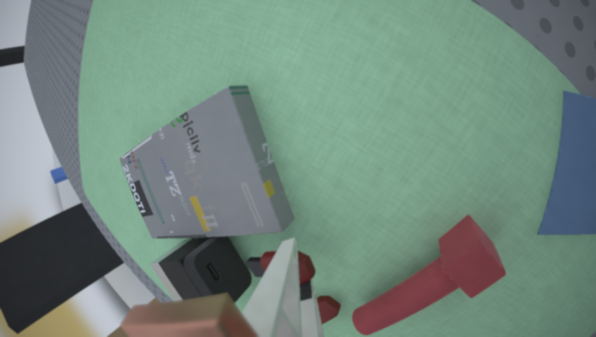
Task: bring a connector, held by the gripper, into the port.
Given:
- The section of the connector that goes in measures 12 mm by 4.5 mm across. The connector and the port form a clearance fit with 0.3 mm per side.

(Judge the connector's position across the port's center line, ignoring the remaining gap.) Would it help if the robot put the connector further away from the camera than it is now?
No
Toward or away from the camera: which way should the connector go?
Toward the camera
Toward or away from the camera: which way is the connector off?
Away from the camera
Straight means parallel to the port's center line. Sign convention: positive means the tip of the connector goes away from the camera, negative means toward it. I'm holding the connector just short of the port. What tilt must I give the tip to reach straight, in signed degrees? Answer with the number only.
4.3
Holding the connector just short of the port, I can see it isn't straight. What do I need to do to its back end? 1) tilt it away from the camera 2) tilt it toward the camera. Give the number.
2
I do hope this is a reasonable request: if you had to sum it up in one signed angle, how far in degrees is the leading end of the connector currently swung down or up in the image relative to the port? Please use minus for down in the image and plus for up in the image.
+6.3°
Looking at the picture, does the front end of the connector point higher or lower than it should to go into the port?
higher
